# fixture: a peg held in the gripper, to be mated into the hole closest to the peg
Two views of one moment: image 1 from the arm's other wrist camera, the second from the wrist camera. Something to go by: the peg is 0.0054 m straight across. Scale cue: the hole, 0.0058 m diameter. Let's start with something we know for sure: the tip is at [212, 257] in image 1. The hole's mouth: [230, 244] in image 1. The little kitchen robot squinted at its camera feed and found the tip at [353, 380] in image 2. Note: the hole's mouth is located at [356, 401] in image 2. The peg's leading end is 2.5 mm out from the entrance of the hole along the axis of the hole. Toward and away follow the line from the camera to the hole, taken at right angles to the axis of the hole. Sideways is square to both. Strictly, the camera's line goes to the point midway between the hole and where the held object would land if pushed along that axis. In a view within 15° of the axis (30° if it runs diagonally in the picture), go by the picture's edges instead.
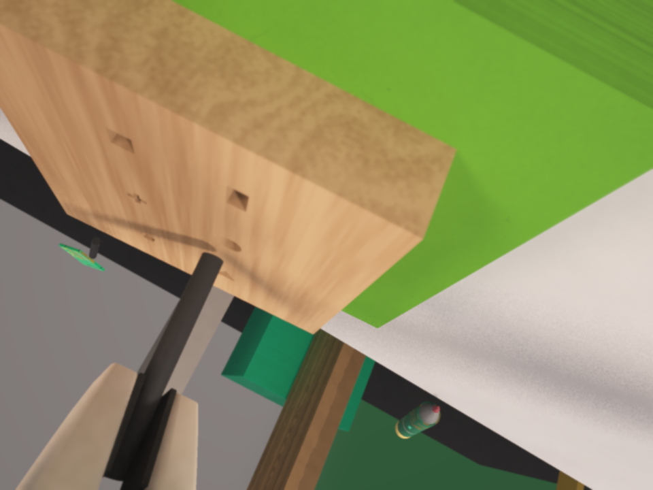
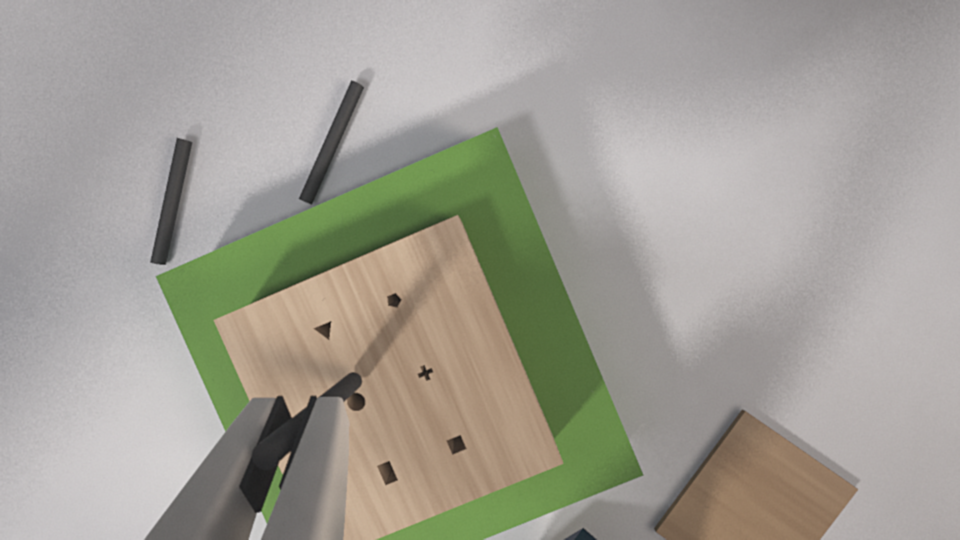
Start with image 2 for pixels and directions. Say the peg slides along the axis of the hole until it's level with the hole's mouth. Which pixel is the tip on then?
[355, 378]
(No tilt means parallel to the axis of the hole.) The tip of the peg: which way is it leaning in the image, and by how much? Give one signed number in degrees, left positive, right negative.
-4°
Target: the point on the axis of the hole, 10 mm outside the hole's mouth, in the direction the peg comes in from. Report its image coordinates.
[346, 413]
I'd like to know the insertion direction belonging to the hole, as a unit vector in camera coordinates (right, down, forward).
[0.02, -0.04, 1.00]
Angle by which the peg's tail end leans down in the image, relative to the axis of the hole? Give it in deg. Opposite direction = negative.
1
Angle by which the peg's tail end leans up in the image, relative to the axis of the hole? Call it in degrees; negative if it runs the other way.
-1
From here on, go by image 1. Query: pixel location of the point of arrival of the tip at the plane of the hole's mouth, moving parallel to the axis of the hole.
[218, 248]
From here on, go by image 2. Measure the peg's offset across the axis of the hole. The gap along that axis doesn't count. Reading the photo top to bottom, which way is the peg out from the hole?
Toward the top
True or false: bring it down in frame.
True
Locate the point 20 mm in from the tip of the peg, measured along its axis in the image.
[326, 404]
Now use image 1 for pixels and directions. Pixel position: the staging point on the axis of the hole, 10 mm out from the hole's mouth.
[208, 282]
